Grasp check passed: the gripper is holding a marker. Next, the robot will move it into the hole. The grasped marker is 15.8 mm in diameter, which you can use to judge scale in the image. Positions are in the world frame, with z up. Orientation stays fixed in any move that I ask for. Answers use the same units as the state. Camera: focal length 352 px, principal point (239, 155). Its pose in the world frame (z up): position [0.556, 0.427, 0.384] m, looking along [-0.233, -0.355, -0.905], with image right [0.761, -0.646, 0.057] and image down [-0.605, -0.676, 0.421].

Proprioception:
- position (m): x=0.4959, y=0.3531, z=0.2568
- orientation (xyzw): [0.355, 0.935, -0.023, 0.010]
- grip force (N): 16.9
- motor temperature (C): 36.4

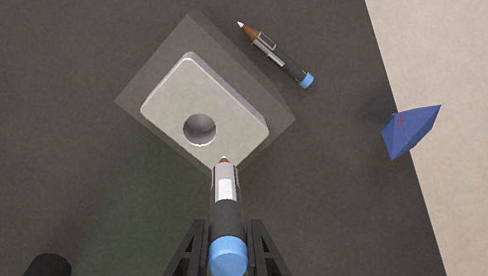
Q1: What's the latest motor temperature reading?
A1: 36.4 C
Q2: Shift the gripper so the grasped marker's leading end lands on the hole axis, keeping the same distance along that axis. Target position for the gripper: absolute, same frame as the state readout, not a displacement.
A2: x=0.4882, y=0.3696, z=0.2568
